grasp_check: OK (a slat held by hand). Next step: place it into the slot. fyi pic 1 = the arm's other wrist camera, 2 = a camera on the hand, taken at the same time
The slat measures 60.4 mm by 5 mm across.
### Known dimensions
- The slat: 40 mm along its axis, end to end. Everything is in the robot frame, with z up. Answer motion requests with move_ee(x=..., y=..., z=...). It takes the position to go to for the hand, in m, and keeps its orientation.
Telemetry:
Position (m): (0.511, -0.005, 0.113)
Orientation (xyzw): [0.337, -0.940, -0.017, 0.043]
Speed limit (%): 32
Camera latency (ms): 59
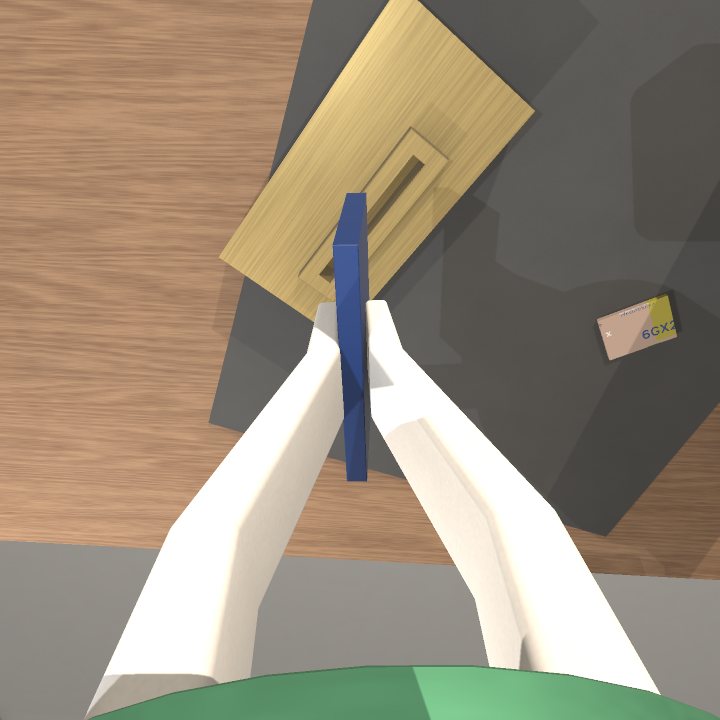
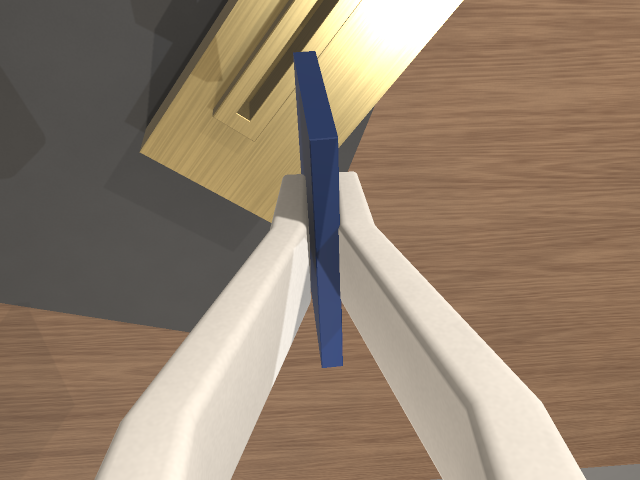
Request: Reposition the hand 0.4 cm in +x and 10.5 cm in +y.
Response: move_ee(x=0.515, y=0.100, z=0.113)
